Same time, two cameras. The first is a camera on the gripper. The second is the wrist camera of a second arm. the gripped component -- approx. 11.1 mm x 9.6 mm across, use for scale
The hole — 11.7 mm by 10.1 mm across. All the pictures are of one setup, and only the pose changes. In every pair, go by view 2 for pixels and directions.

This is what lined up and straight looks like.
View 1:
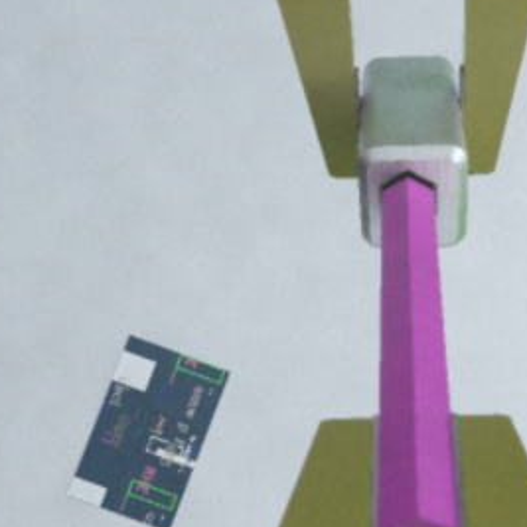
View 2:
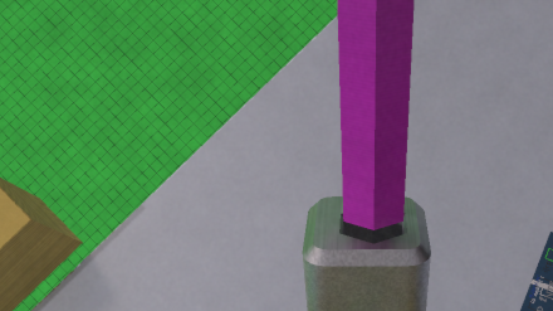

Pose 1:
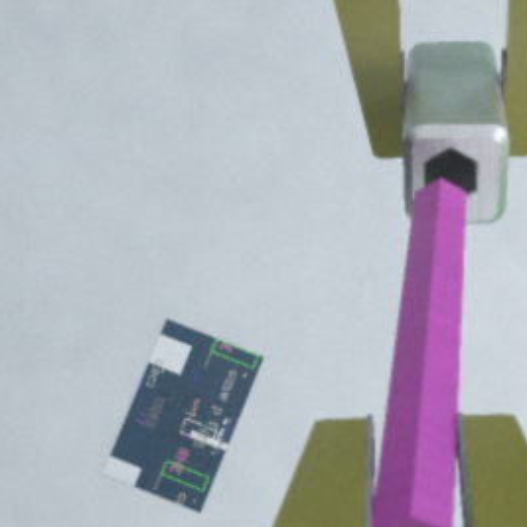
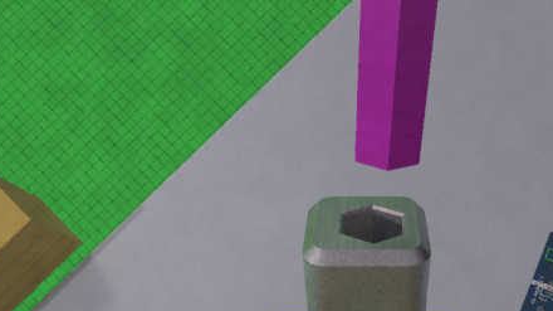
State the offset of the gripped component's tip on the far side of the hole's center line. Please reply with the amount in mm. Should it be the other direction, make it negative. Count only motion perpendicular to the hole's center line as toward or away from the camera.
0.1
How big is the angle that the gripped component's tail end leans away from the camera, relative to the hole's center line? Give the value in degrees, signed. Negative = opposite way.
0
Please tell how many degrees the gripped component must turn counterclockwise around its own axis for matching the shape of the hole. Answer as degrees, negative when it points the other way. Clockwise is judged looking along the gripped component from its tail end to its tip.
0
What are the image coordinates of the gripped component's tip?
[386, 155]
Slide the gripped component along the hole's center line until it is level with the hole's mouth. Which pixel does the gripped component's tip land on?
[384, 223]
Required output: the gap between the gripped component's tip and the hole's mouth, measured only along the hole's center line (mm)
11.8

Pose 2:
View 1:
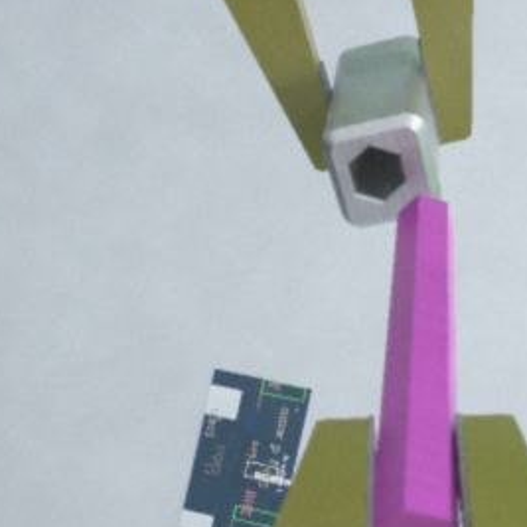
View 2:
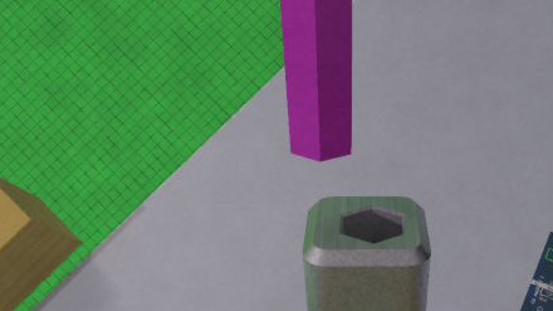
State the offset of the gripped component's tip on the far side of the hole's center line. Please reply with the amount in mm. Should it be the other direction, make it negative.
6.6
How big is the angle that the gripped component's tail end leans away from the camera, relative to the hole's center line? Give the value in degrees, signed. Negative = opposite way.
-2
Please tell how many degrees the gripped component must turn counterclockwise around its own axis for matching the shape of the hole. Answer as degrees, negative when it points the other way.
0
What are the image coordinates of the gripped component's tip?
[321, 146]
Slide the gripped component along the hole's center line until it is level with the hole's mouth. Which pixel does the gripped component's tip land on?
[324, 205]
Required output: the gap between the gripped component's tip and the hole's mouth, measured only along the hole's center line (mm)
10.6

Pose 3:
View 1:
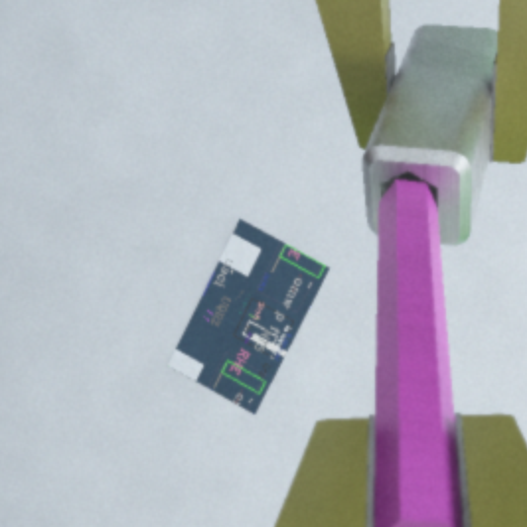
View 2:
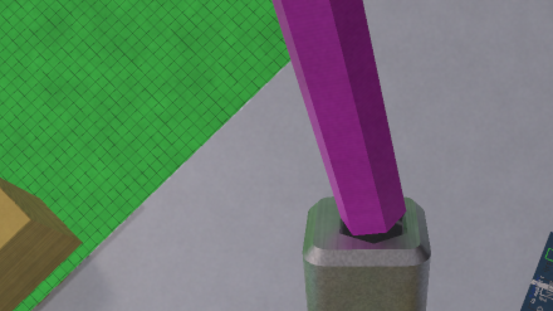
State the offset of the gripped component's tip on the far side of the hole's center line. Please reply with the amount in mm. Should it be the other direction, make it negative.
0.1
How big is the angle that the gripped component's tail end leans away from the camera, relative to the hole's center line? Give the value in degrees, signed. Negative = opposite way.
-9
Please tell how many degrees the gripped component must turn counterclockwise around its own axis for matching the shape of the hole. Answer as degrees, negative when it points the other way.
-22
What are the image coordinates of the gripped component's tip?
[373, 214]
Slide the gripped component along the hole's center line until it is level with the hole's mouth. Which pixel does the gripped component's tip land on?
[373, 222]
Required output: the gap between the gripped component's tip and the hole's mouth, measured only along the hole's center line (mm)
1.5
